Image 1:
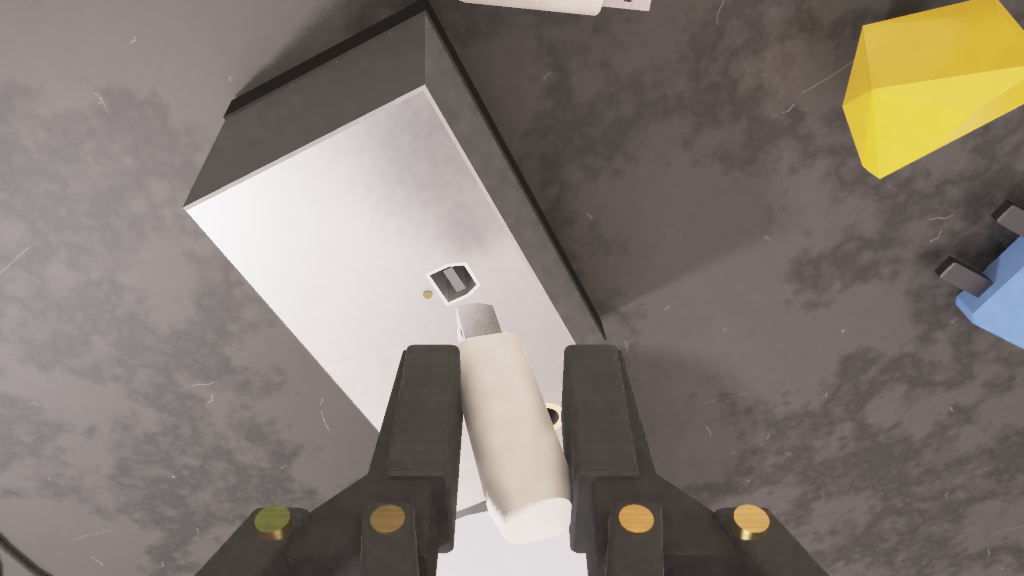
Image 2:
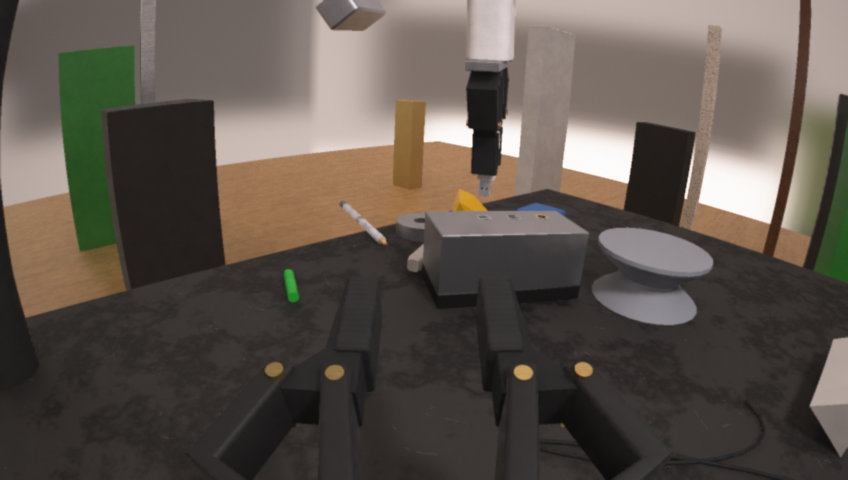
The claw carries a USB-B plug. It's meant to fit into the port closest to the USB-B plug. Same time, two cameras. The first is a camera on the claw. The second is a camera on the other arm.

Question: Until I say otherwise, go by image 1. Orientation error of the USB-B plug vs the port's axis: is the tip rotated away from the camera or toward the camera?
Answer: Toward

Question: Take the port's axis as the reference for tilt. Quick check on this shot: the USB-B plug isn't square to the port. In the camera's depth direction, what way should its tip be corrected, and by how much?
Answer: Away from the camera, 2°

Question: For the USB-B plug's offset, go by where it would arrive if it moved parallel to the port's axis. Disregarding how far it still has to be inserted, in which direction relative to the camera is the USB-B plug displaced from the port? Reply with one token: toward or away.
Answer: toward

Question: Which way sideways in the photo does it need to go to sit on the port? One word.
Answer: left

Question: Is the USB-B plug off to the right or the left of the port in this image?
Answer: The right

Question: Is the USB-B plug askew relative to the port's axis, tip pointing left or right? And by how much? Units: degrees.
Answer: Left, 9 deg

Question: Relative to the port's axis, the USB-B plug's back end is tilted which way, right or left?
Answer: Right

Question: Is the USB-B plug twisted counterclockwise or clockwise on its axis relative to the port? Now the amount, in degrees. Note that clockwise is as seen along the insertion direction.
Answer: Clockwise, 26 deg

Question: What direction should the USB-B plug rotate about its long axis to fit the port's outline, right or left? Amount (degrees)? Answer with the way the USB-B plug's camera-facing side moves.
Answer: Left, 26 deg

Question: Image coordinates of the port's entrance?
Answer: (454, 281)

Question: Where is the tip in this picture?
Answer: (474, 318)

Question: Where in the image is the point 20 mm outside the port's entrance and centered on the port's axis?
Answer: (457, 341)

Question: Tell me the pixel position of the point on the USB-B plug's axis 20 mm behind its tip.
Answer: (496, 388)

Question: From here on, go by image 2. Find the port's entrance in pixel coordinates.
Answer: (484, 217)

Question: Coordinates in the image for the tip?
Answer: (483, 195)

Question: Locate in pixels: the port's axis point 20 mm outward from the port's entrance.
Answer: (486, 191)

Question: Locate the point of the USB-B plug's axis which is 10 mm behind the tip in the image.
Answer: (485, 182)

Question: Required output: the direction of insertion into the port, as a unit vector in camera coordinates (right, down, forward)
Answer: [-0.05, 0.93, 0.35]

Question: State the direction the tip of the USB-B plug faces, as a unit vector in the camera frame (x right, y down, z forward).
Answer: [-0.12, 0.97, 0.22]

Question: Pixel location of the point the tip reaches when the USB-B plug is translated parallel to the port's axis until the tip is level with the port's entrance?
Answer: (482, 215)

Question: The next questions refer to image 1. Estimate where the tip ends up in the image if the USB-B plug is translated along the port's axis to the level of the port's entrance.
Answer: (471, 273)
